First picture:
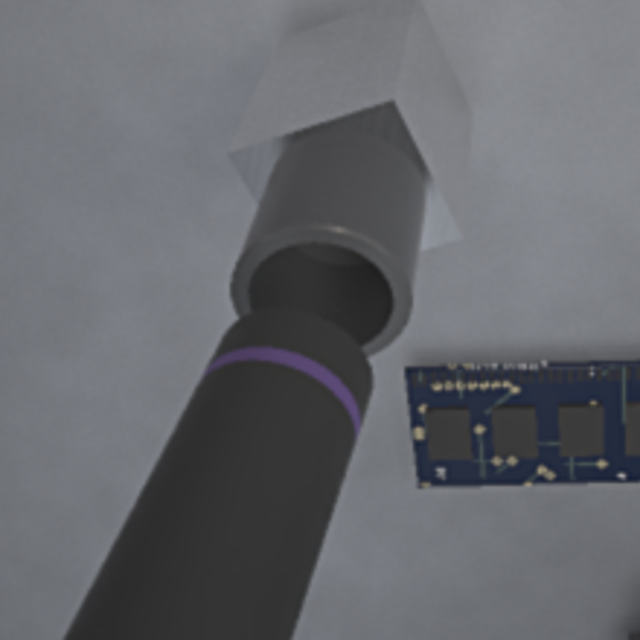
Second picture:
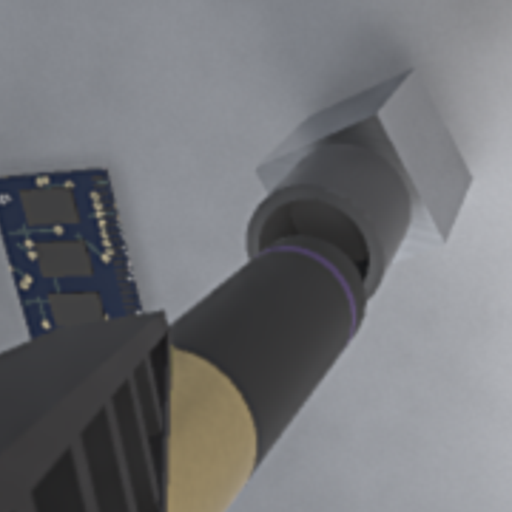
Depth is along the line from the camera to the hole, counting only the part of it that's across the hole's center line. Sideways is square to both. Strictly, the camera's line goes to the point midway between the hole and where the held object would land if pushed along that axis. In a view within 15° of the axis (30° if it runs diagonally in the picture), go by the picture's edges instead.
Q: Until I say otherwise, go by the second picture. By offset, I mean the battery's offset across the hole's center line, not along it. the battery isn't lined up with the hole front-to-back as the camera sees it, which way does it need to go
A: back, away from the camera

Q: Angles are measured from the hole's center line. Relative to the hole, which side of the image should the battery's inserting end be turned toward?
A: Left

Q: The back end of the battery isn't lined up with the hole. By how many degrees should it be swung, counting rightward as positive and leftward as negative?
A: +5°

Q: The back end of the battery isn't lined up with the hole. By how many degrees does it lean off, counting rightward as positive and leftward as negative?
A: -5°

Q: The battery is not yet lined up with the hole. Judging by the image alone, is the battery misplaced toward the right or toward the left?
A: Toward the right

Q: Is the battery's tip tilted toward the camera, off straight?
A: No.

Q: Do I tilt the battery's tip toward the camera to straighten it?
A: Yes.
